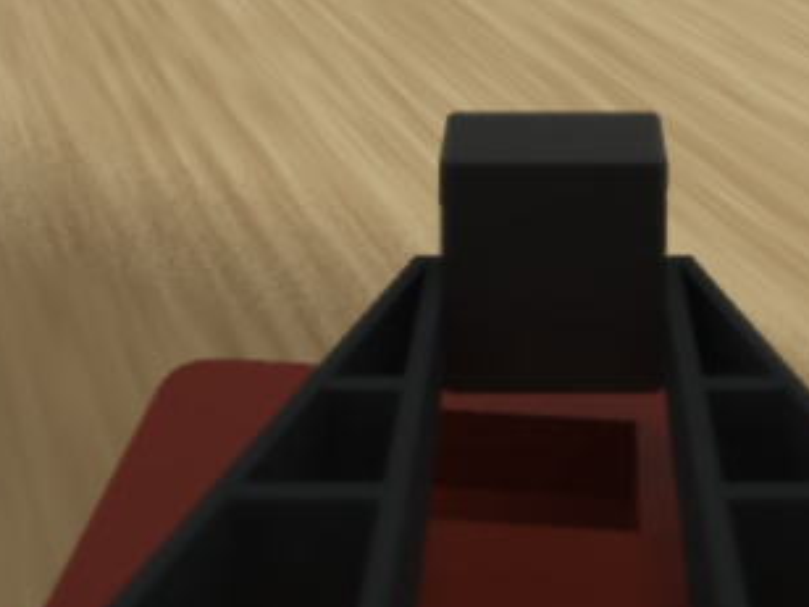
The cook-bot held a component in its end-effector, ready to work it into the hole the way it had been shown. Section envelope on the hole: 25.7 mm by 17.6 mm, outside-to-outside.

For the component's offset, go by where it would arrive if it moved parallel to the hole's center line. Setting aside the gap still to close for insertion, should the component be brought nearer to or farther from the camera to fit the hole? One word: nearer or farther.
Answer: nearer
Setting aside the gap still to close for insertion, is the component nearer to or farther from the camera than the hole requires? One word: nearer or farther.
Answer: farther
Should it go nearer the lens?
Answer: Yes
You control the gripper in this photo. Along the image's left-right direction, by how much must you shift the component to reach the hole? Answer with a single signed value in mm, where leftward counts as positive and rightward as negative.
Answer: +4.7 mm
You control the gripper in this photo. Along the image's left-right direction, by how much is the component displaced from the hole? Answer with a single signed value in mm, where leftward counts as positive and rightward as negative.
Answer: -4.7 mm
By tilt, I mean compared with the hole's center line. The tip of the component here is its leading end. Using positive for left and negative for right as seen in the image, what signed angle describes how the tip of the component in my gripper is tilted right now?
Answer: -3°
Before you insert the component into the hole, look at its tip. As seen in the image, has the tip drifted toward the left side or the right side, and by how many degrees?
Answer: The right side, 3 degrees
